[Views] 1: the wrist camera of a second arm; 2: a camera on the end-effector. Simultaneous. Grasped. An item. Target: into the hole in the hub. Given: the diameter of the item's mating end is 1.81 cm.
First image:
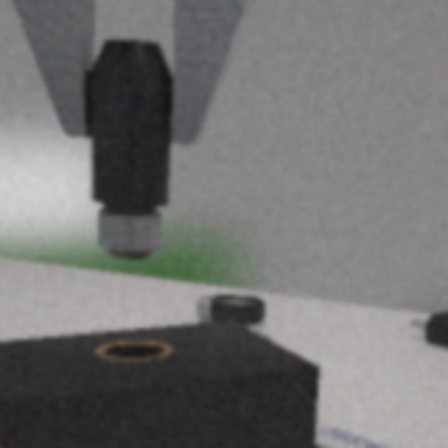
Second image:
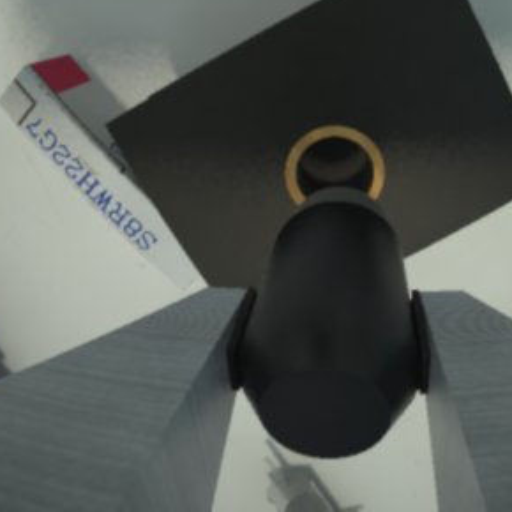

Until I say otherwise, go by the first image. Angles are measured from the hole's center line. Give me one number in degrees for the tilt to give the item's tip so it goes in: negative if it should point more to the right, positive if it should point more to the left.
-4°
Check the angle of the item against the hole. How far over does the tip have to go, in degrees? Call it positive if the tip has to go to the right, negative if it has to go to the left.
+4°
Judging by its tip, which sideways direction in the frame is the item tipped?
Left
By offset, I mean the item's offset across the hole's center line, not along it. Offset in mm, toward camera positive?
-2 mm
